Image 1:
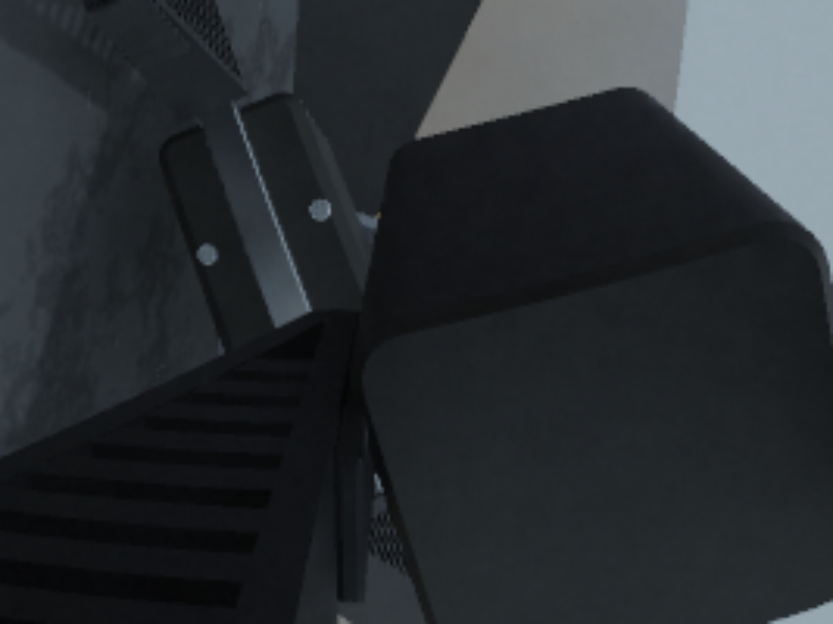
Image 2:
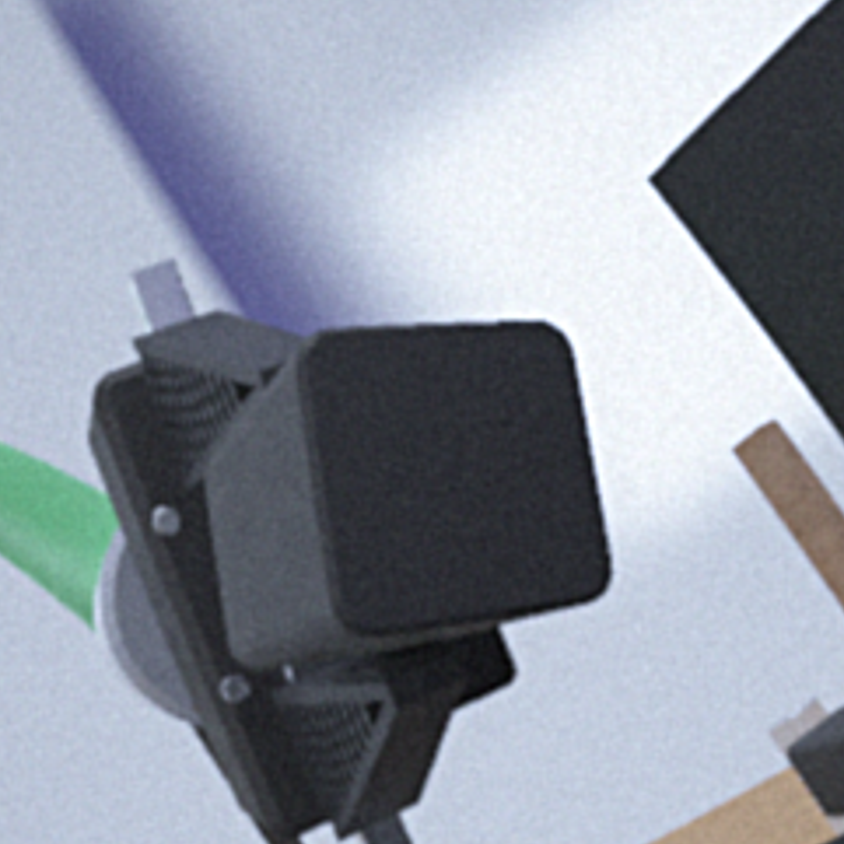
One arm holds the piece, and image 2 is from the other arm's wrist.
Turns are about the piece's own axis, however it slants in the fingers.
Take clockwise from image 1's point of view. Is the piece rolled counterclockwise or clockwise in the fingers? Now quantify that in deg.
counterclockwise, 14°

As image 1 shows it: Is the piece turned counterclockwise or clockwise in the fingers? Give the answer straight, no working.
counterclockwise

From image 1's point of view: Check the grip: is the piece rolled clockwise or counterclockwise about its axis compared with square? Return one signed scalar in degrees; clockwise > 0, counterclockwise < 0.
-14

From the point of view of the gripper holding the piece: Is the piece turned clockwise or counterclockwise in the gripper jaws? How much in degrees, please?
counterclockwise, 14°
